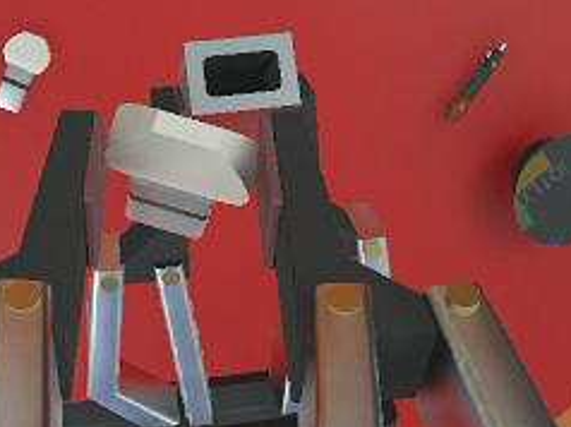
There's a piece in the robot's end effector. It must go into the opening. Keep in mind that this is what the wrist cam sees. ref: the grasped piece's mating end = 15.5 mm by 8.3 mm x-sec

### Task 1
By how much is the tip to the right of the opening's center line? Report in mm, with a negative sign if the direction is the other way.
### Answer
-16
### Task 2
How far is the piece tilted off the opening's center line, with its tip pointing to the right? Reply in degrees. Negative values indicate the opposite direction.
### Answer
-2.6
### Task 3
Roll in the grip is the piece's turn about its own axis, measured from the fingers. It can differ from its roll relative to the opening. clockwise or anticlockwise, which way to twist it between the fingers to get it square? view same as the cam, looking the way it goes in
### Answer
anticlockwise
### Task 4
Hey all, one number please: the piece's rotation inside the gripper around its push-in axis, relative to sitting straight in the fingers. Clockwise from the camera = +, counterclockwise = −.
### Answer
15.6°
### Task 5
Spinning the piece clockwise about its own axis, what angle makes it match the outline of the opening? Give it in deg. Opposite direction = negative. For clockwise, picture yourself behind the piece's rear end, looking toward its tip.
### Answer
-23.2
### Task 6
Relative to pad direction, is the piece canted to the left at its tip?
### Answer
yes
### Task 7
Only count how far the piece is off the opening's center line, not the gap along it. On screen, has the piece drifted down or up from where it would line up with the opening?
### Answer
Down
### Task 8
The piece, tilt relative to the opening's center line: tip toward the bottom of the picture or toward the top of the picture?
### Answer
down
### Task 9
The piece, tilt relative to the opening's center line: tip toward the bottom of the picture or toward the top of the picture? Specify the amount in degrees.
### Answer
down, 13.0 degrees
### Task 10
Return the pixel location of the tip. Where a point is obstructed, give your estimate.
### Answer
(167, 210)
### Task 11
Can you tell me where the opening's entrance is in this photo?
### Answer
(242, 73)
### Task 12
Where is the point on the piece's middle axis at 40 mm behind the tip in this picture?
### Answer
(186, 136)
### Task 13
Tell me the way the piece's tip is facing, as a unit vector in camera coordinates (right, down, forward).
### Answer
[-0.07, 0.45, 0.89]
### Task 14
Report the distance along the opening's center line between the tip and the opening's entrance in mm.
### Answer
Can't tell exactly from nearly end-on: probably 0 to 11 mm. A look from the side would help.
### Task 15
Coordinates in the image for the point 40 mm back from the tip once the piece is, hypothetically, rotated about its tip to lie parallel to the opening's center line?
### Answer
(175, 194)
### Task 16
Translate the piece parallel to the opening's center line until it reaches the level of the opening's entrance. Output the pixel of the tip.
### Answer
(167, 211)
